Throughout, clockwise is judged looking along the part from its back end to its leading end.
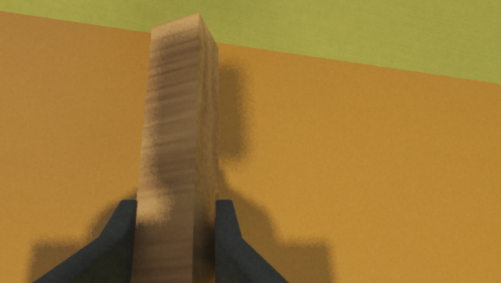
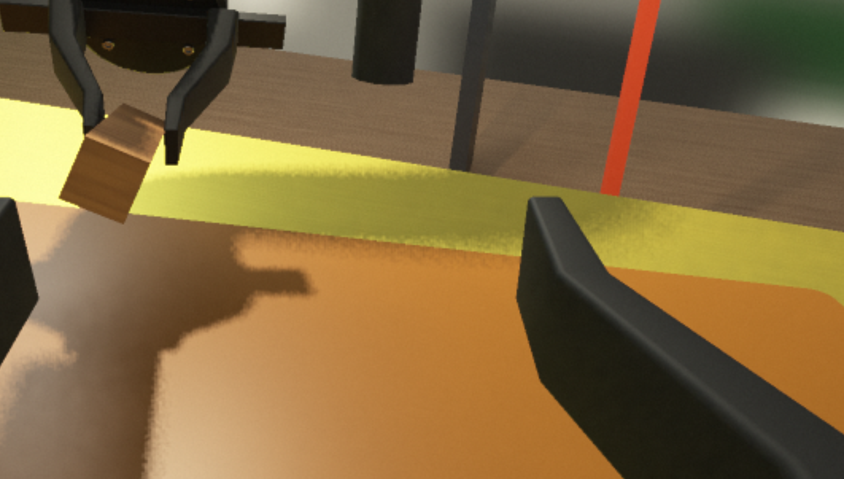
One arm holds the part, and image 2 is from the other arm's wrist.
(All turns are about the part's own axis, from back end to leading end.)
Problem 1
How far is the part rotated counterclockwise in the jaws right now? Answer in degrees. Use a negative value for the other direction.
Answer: 21
